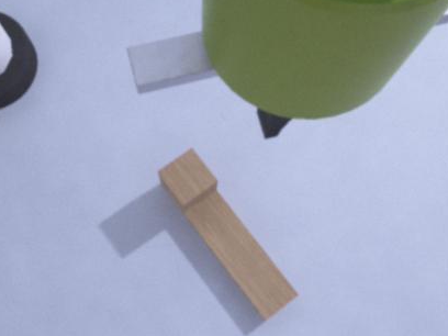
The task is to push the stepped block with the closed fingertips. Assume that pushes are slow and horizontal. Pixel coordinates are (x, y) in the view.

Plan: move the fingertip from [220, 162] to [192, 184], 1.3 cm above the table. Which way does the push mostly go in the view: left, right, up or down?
left

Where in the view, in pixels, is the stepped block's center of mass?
[214, 219]

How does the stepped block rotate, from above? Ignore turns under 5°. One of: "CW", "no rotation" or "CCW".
CCW
